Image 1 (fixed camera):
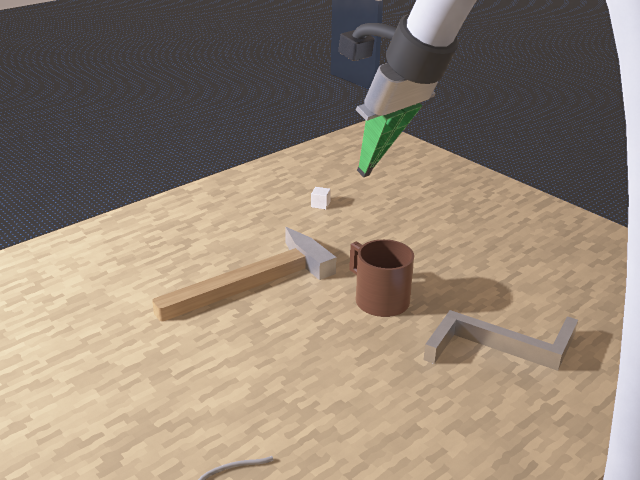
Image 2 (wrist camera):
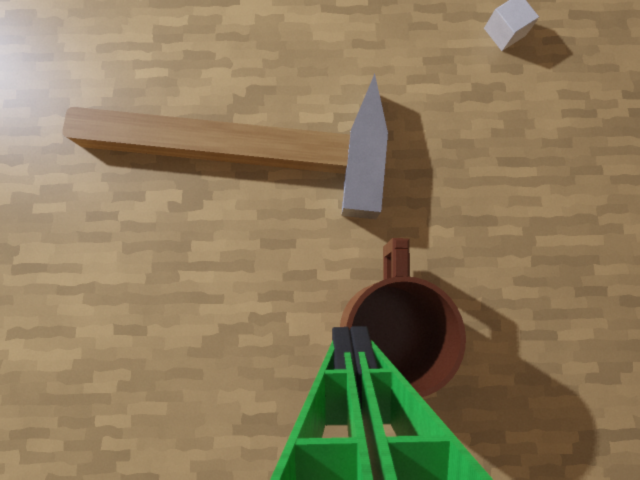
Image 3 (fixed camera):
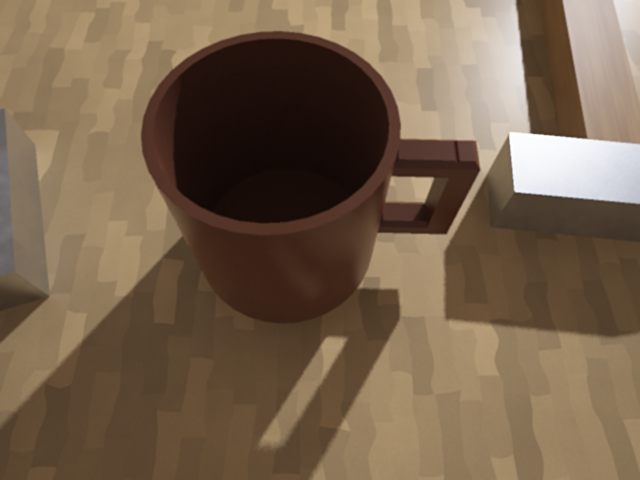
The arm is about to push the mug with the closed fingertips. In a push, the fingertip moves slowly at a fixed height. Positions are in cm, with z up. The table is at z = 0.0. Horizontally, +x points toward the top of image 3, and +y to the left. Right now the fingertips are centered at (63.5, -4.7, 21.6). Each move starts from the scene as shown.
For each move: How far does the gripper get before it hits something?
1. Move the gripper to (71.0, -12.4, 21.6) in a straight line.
All the way
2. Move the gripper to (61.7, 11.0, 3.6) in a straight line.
All the way
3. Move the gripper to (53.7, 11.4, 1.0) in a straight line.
About 25.5 cm
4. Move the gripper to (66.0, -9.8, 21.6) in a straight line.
All the way
